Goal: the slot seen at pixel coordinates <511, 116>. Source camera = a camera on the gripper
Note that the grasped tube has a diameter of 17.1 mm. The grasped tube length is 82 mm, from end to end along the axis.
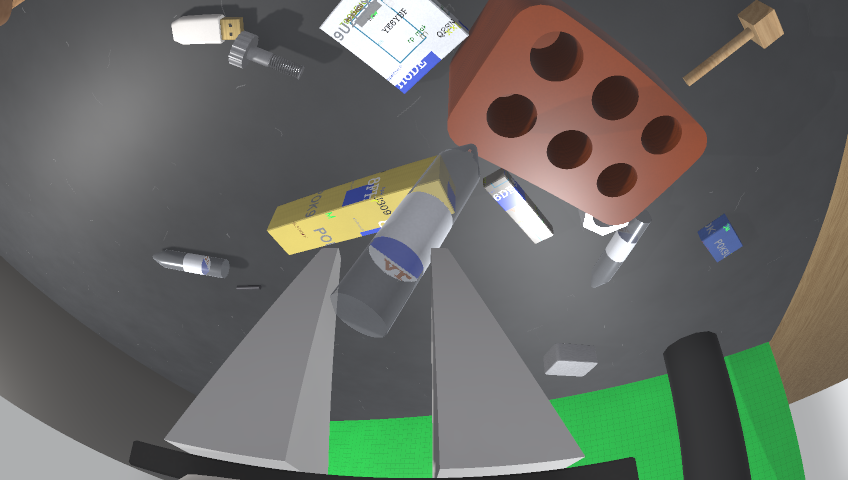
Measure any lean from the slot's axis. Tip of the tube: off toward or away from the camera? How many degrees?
Away, 5°
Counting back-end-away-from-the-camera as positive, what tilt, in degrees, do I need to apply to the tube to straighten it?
5 degrees
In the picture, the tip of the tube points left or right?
right
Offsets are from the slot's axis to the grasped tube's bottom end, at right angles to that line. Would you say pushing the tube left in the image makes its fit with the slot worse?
Yes
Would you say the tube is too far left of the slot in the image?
Yes
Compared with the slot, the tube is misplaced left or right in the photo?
Left
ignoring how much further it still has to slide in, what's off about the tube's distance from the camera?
it's too far
